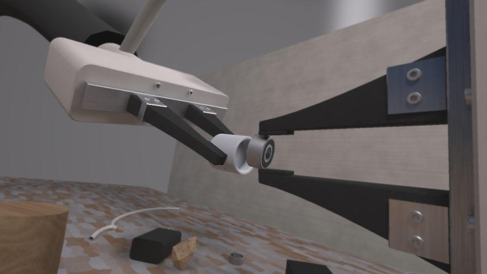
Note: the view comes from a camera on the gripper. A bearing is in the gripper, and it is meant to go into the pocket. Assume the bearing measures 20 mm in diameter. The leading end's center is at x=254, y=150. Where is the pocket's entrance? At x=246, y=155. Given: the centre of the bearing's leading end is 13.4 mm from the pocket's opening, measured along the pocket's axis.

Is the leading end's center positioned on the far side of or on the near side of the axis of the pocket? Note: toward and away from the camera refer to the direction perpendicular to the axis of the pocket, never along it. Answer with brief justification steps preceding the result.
Leading end at x=254, y=150, pocket at x=246, y=155
Gap along the axis ≈ 13.4 mm
Pushed straight in, it lands at x=237, y=147
Its miss has a component of 10.1 px to the near side
Scale that way ≈ 0.96 px/mm
Offset = 10.1 / 0.96 = 10.5 mm
Answer: Near side
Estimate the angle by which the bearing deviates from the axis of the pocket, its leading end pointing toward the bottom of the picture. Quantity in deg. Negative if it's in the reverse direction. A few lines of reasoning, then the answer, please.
Leading end at x=254, y=150
10 mm back along its center line: x=269, y=154
If it were straight, that would be at x=268, y=152
The difference has a component of 1.8 px toward the bottom of the picture
At about 1.75 px/mm, that's 1.8 / 1.75 = 1.0 mm
Its back end leans asin(1.0 / 10) = 6° that way, so its leading end points toward the top of the picture
Answer: -6
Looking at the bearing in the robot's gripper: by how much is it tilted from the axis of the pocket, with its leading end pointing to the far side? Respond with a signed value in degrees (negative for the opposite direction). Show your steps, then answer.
Leading end at x=254, y=150
10 mm back along its center line: x=269, y=154
If it were straight, that would be at x=268, y=152
The difference has a component of 1.7 px to the far side
At about 0.93 px/mm, that's 1.7 / 0.93 = 1.8 mm
Its back end leans asin(1.8 / 10) = 10° that way, so its leading end points to the near side
Answer: -10
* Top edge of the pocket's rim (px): x=248, y=140
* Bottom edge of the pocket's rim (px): x=244, y=171
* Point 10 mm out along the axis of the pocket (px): x=258, y=157
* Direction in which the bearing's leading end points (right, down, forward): [-0.86, -0.21, 0.47]
